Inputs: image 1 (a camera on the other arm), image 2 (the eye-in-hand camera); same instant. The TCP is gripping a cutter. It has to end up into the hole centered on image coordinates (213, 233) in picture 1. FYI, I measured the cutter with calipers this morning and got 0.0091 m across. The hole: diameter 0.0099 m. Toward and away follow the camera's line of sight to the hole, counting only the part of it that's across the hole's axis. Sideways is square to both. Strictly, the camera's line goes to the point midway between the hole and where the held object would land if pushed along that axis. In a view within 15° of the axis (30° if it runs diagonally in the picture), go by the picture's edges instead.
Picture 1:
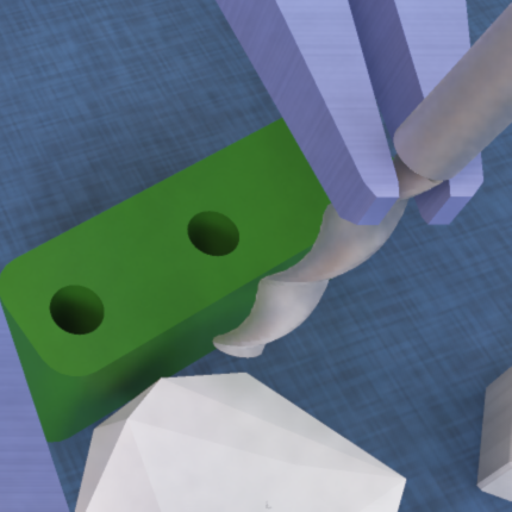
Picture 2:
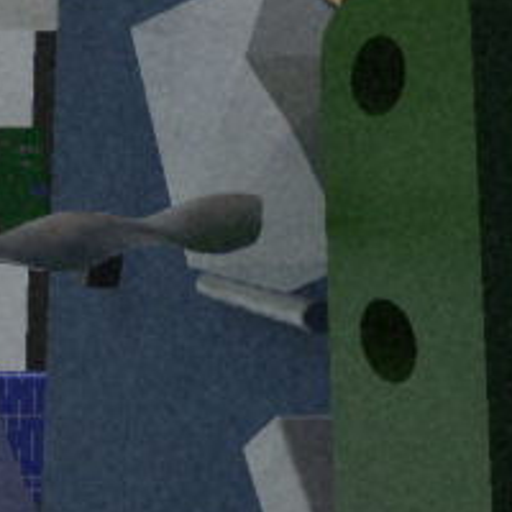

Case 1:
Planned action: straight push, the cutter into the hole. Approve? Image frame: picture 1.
Not yet. Tilt the cutter's tail end 7 deg left and 5 deg to the near side, pivoting on its leading end. Shift the cutter 13 mm left and 21 mm to the far side. Then guide it straight in.
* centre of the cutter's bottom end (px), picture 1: (237, 345)
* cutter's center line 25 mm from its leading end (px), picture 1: (303, 278)
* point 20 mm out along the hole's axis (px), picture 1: (242, 175)
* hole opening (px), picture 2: (386, 340)
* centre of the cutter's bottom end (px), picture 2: (255, 219)
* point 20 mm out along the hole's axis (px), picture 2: (218, 340)
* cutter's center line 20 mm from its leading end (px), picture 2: (121, 235)
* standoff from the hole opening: 5 mm
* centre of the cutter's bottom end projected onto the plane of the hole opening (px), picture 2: (286, 219)
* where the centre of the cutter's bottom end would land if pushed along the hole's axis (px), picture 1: (230, 356)
